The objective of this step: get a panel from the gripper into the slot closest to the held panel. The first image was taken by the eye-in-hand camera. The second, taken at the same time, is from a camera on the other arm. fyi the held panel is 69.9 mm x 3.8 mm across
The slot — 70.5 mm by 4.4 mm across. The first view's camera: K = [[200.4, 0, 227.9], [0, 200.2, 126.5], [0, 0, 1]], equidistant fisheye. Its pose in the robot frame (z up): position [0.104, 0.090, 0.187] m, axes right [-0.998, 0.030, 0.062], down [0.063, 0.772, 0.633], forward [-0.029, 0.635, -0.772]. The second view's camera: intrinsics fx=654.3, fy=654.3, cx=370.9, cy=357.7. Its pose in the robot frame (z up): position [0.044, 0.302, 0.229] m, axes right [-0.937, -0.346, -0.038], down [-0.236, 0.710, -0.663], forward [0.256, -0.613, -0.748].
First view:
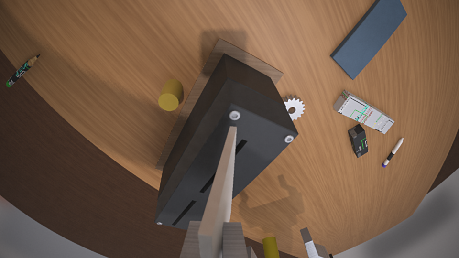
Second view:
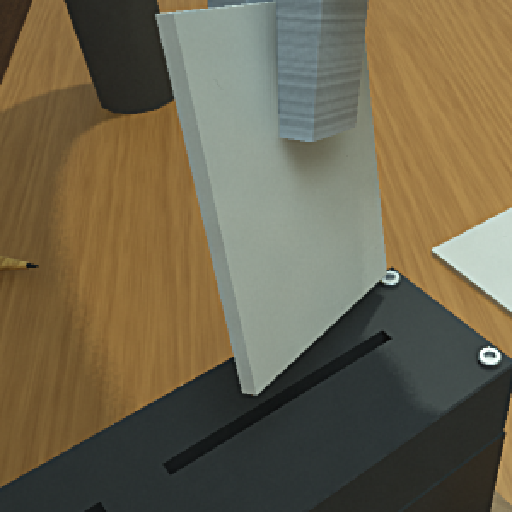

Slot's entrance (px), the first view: (219,170)
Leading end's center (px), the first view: (230,175)
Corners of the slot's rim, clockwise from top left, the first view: (242,139), (247,141), (203,193), (199,192)
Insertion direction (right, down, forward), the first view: [-0.06, -0.63, 0.77]
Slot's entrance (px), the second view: (285,396)
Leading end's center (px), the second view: (326,324)
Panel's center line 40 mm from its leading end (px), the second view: (302,168)
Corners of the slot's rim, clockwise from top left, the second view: (162,463), (382,329), (392,338), (170,475)
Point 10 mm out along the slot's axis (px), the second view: (280,372)
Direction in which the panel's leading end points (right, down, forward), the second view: [0.10, 0.87, 0.48]
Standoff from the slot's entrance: 16.0 mm
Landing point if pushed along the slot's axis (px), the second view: (331,365)
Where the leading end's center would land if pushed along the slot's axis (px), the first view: (229,157)
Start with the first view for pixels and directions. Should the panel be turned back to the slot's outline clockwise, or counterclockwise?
clockwise
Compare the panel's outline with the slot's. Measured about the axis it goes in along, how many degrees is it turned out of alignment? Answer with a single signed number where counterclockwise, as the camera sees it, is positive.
+28 degrees
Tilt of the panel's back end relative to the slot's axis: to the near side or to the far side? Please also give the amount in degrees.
Near side, 17 deg
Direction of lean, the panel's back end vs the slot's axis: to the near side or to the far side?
Near side
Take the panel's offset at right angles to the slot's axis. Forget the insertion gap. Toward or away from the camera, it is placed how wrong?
Too much toward the camera
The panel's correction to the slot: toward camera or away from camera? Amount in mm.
Away from camera, 14.2 mm.
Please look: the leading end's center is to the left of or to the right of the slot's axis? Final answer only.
Right
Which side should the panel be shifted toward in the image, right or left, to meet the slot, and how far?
Left, 7.2 mm
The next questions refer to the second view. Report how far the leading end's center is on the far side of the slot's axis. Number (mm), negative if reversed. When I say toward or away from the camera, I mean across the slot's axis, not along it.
8.3
